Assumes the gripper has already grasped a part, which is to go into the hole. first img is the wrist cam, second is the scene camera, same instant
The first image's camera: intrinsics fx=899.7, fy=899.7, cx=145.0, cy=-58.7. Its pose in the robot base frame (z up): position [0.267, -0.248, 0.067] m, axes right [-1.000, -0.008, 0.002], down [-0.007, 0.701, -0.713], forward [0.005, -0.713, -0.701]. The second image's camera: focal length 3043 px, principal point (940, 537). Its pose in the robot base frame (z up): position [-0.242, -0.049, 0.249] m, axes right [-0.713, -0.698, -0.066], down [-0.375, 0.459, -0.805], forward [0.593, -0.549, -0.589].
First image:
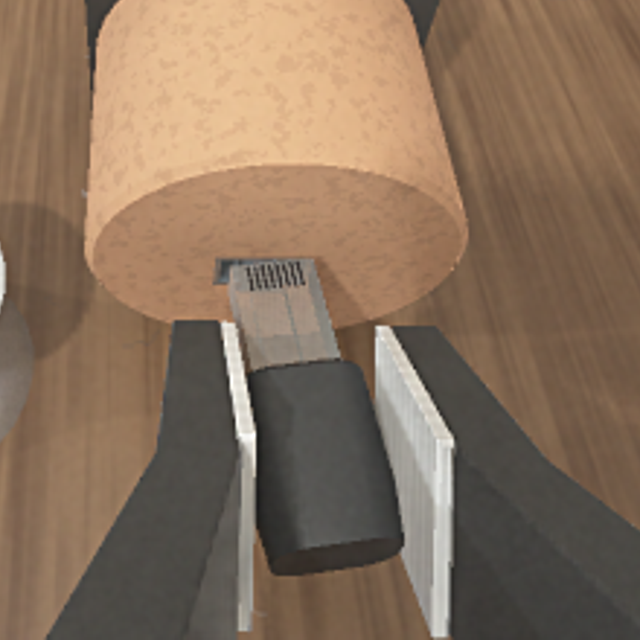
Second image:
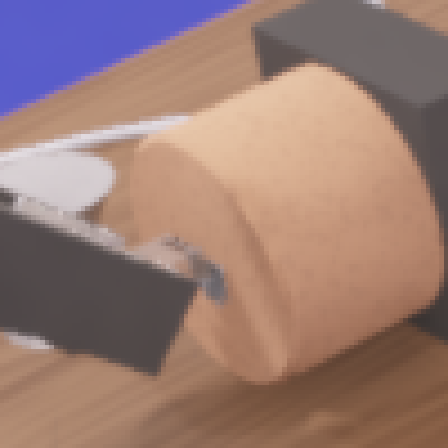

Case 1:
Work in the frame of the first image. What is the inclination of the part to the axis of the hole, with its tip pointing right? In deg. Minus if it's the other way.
-8
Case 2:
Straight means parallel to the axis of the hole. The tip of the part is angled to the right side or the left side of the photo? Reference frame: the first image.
It is angled to the left side.
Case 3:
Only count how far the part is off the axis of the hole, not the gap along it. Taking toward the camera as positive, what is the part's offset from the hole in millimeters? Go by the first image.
6 mm
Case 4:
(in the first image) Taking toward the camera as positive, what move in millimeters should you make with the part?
-6 mm
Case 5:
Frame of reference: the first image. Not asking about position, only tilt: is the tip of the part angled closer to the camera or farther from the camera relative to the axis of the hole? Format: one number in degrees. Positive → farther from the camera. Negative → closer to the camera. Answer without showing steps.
2
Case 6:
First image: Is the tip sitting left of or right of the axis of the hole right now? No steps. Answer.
right
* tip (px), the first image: (269, 273)
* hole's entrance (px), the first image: (261, 271)
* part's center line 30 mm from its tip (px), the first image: (326, 513)
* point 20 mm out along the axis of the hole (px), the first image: (274, 416)
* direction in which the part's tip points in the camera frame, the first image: [-0.12, -0.66, 0.75]
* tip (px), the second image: (188, 255)
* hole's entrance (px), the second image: (207, 275)
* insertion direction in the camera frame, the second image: [0.70, -0.46, 0.55]
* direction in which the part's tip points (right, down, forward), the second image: [0.60, -0.46, 0.65]
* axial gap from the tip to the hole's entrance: 3 mm
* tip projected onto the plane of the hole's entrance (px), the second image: (202, 248)
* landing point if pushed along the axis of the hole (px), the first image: (267, 251)
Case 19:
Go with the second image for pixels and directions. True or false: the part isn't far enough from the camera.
True
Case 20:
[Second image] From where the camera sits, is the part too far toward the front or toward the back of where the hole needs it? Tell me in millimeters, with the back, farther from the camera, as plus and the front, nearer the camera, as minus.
-4 mm
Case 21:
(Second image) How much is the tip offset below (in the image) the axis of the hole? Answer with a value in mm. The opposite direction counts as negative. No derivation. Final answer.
-5
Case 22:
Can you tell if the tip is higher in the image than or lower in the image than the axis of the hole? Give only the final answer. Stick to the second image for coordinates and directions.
higher
